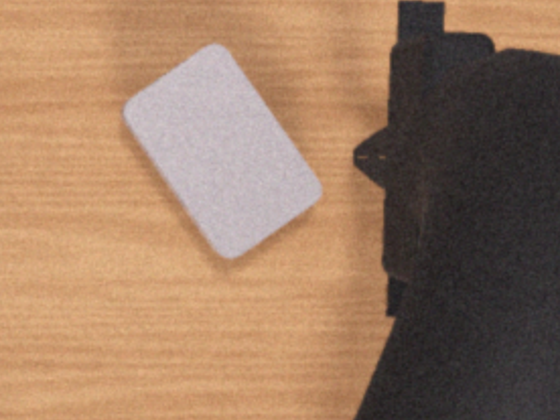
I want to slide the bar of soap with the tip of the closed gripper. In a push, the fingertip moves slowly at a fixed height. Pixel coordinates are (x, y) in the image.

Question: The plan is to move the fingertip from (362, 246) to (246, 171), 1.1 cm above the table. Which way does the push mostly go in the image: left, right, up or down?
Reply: left

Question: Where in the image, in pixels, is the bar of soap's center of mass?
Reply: (219, 150)

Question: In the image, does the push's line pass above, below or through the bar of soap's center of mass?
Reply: Through it

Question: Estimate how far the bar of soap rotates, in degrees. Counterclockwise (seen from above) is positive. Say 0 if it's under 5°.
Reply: 0
